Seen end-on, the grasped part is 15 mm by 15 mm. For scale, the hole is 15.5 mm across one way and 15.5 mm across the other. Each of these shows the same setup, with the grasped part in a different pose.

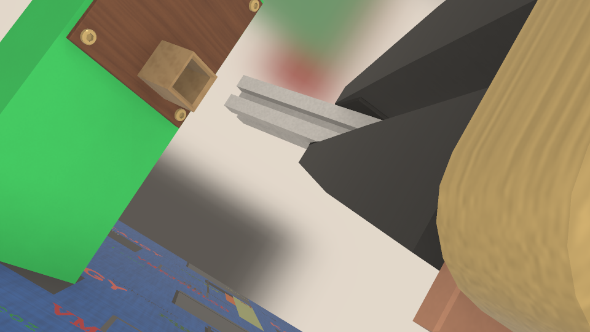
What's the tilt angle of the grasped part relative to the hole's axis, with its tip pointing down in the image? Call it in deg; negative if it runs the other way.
2
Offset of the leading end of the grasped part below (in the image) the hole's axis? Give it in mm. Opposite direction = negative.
-1.5
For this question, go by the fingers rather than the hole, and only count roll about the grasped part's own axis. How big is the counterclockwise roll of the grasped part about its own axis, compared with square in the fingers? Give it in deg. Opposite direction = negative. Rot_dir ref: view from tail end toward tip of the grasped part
0

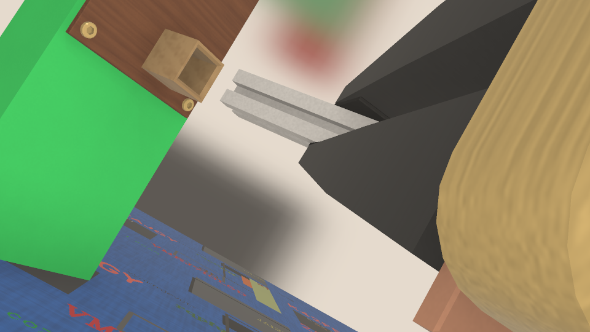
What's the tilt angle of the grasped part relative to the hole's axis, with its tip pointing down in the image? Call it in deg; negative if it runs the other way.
0
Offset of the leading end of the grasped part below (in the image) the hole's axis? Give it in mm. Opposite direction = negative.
2.1
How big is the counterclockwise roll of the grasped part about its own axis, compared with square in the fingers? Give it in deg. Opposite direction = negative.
3

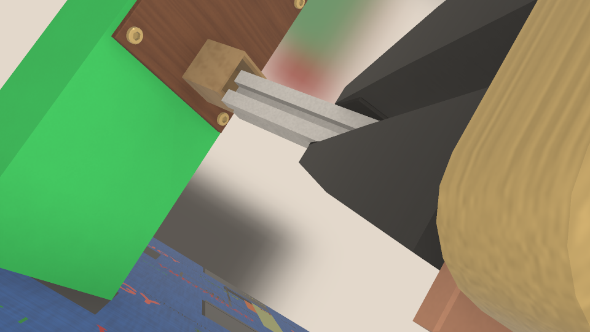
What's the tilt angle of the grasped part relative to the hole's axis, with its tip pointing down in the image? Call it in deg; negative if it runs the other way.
0
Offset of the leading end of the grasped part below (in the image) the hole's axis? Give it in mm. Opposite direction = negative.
4.2
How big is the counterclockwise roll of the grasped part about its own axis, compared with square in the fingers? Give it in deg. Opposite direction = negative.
0

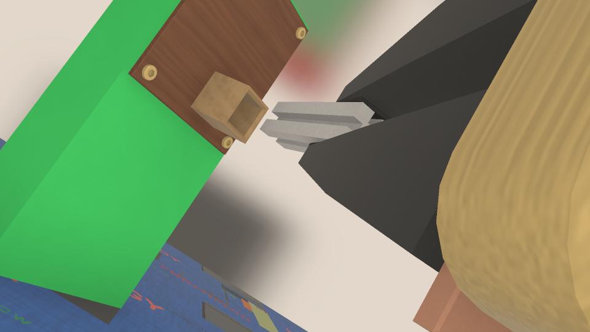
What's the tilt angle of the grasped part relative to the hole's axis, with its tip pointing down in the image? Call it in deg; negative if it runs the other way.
7
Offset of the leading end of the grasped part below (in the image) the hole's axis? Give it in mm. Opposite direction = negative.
-2.6
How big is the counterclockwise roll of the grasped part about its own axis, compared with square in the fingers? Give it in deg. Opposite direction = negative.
-1
